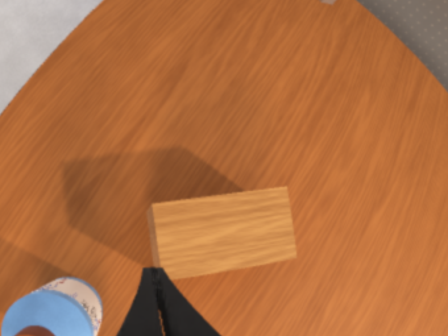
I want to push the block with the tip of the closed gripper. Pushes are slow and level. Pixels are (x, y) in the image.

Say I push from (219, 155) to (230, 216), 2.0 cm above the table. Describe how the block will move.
It slides, and turns clockwise by about 25° (seen from above).
